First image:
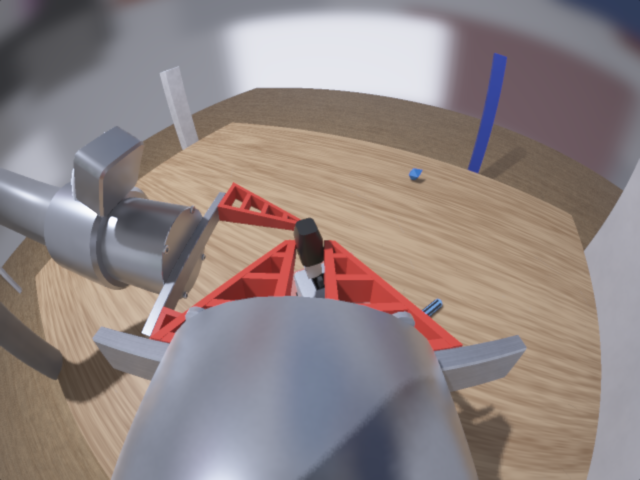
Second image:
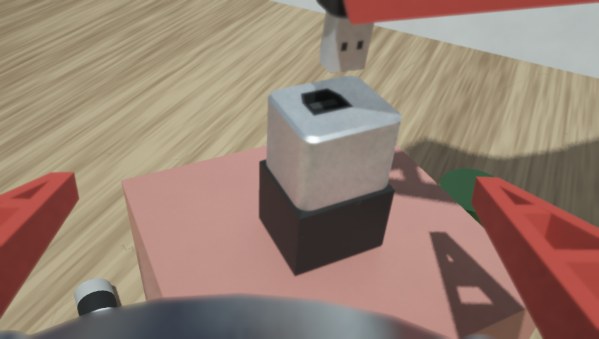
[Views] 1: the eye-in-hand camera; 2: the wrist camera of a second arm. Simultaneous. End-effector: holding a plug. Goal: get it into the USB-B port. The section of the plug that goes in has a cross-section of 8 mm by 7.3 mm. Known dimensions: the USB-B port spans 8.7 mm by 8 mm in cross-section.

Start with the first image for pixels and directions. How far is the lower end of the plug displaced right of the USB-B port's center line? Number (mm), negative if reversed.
-3.5
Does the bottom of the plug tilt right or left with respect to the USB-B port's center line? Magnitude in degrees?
right, 1°
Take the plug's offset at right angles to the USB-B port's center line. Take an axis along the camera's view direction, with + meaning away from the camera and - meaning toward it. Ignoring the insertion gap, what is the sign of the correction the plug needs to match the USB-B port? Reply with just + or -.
+
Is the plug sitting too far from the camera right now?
No
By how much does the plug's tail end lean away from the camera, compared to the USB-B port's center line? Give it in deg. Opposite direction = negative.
-3
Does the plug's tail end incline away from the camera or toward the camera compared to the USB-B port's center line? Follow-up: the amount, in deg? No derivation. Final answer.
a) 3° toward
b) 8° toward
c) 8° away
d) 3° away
a
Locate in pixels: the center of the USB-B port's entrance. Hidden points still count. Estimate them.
[321, 280]
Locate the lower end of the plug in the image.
[313, 270]
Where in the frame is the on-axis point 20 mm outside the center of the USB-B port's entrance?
[319, 255]
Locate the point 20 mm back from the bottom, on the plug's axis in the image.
[309, 244]
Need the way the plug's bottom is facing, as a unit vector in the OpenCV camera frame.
[0.06, 0.65, 0.76]
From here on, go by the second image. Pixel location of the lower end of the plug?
[338, 63]
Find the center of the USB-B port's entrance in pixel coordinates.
[323, 100]
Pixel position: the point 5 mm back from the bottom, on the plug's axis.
[342, 40]
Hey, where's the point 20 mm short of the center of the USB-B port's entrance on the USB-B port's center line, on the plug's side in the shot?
[332, 14]
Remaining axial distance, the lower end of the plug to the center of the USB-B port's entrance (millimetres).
11.0 mm
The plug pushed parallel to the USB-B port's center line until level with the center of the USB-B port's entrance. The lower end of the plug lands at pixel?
[333, 109]
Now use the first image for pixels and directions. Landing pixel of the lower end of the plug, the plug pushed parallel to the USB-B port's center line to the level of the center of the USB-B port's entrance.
[314, 283]
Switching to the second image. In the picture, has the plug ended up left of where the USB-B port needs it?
No
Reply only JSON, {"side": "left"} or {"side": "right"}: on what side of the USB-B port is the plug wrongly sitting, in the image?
{"side": "right"}
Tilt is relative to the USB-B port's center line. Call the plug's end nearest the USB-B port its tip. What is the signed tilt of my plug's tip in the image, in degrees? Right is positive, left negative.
-3°
